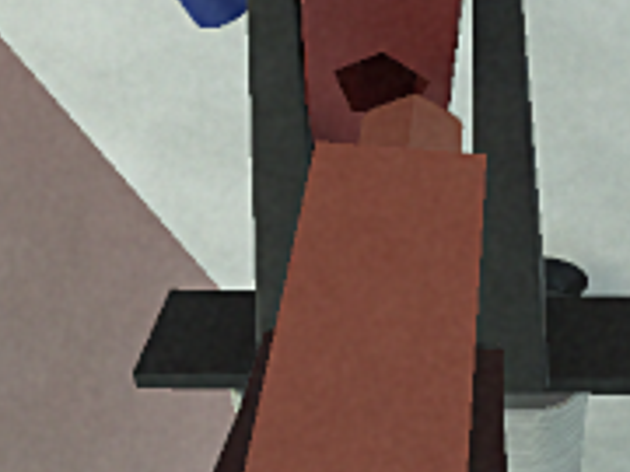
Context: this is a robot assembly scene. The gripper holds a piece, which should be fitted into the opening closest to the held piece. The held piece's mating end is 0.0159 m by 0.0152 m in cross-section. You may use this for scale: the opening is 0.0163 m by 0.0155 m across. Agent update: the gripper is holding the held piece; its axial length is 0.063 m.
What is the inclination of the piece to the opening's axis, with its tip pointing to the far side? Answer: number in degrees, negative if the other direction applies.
-4
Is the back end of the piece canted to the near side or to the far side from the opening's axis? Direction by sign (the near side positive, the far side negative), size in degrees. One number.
-4
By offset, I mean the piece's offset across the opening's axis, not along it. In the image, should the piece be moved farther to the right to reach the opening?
No
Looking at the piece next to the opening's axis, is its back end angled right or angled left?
Right
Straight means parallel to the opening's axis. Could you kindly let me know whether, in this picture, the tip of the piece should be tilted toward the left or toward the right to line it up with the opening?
The tip should be tilted toward the right.
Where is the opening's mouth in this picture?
(381, 87)
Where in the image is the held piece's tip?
(414, 122)
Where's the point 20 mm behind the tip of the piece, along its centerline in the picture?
(400, 232)
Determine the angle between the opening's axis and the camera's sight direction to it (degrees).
48
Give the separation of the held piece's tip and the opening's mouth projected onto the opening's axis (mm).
7.2
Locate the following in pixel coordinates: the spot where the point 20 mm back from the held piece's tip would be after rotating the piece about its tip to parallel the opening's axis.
(396, 226)
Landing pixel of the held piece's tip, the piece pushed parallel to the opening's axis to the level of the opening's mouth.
(419, 89)
